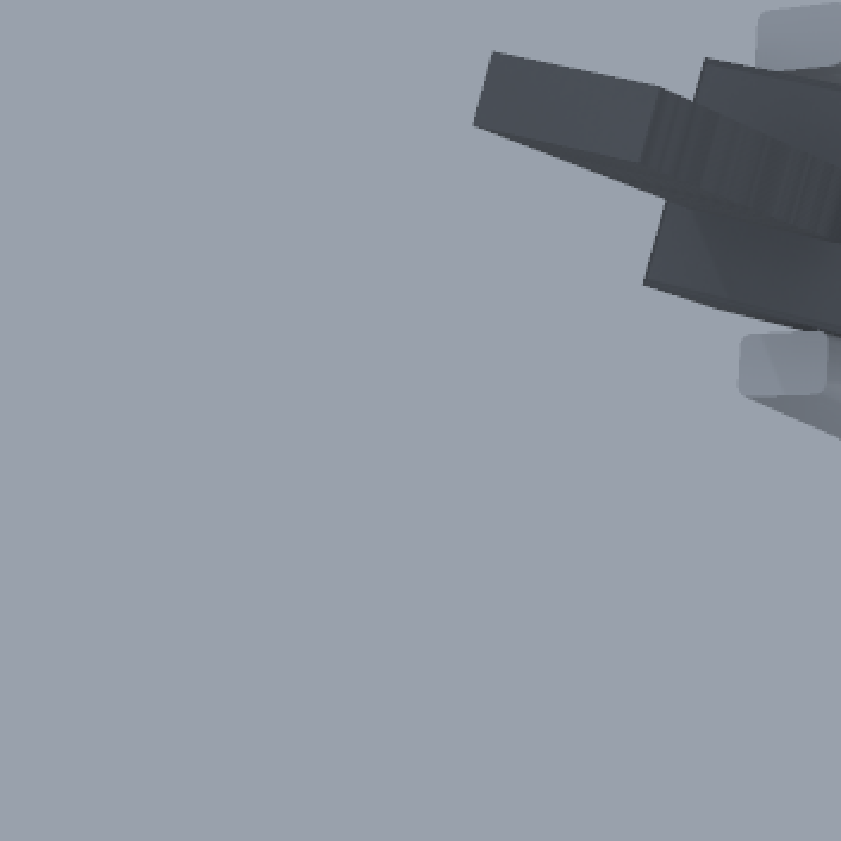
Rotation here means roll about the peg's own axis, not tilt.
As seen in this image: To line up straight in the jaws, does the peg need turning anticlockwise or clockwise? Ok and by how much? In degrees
anticlockwise, 15°
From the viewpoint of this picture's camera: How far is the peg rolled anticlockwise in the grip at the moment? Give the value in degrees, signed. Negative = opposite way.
-15
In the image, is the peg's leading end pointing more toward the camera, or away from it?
toward
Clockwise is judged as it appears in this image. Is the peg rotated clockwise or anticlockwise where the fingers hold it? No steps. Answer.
clockwise
